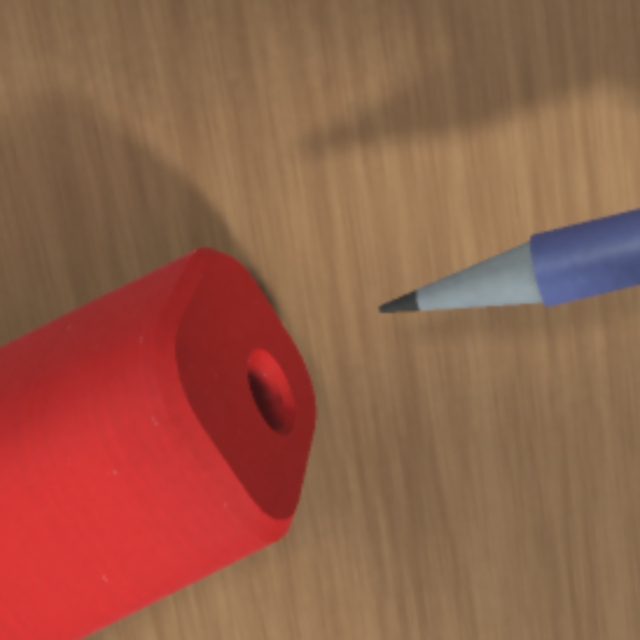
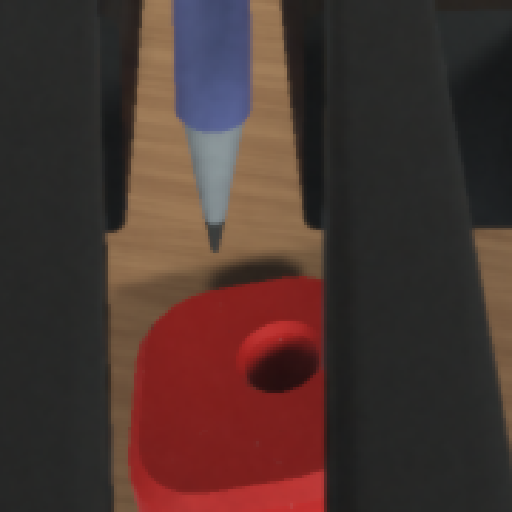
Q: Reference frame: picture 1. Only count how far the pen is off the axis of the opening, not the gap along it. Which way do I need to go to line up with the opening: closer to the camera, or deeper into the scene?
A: Deeper into the scene.
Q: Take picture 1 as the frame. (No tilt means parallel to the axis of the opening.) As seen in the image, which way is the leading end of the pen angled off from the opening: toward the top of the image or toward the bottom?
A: top
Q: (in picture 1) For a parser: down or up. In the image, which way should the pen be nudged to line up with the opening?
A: down
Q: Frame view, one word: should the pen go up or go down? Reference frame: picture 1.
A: down
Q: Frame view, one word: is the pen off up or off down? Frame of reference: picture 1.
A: up
